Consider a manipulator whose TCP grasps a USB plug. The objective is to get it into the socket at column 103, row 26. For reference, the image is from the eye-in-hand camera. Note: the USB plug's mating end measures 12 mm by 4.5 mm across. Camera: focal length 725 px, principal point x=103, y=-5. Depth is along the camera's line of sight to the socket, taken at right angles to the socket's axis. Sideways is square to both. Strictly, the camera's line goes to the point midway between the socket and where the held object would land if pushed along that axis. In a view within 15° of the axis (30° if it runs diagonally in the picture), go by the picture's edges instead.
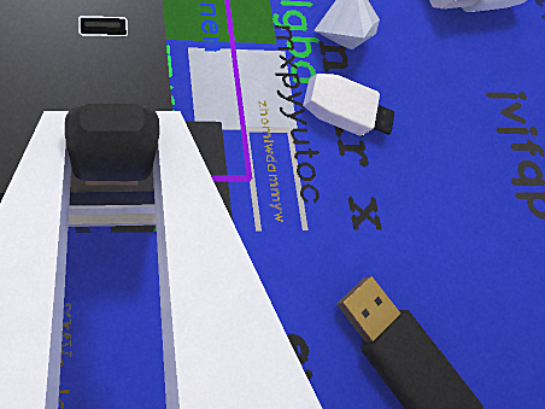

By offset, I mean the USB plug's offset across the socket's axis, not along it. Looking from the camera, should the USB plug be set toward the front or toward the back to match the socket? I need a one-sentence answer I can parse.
It should be set toward the back.

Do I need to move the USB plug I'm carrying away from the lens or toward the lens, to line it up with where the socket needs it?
I need to move it away from the lens.

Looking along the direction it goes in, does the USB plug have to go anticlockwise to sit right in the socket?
Yes

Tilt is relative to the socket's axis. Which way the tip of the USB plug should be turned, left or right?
It should be turned to the left.

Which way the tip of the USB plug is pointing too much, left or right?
It points too much to the right.

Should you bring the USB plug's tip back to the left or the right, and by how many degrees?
The left, 9°

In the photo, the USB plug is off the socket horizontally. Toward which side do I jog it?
The left side

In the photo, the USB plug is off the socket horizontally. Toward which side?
The right side

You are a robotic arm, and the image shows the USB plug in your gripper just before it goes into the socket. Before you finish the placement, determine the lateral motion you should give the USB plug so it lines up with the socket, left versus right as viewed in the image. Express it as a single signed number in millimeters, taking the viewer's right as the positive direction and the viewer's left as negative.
-19.8 mm

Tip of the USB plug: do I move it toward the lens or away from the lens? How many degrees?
Toward the lens, 6°

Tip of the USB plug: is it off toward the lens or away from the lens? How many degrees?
Away from the lens, 6°
